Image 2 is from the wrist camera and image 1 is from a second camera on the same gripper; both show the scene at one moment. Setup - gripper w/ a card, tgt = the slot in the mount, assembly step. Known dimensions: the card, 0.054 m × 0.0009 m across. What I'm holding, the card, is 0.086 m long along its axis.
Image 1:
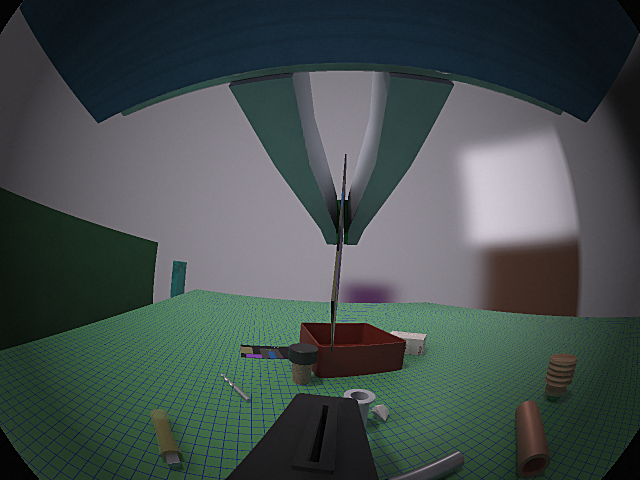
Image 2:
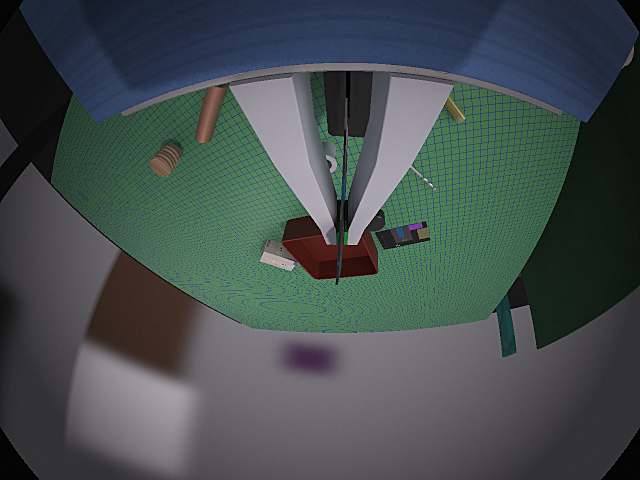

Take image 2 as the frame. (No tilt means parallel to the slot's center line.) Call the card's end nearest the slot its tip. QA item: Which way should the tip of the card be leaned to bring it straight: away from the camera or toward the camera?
The tip should be leaned 19.8° away from the camera.
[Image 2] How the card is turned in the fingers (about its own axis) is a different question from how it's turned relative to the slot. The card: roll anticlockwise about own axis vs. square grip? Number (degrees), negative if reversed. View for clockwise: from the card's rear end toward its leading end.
1.2
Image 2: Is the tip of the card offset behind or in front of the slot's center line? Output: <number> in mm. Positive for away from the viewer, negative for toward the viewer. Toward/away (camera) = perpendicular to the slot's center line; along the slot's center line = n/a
3
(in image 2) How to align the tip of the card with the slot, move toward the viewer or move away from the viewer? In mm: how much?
toward, 3 mm
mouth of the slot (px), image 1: (322, 425)
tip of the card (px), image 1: (331, 333)
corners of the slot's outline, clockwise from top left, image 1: (323, 403), (328, 404), (318, 461), (309, 460)
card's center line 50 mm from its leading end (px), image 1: (341, 236)
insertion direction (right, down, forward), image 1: [-0.10, 0.91, -0.41]
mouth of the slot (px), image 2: (347, 88)
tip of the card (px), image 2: (346, 124)
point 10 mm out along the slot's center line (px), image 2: (347, 96)
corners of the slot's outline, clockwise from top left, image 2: (345, 52), (349, 52), (349, 118), (346, 118)
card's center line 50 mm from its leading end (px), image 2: (343, 208)
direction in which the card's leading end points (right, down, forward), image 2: [0.07, -1.00, 0.06]
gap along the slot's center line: 36 mm
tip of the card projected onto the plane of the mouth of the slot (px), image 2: (348, 91)
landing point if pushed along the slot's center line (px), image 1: (321, 422)
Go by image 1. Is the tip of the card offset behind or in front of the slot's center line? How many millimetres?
behind, 3 mm
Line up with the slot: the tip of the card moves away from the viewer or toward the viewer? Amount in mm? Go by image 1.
toward, 3 mm
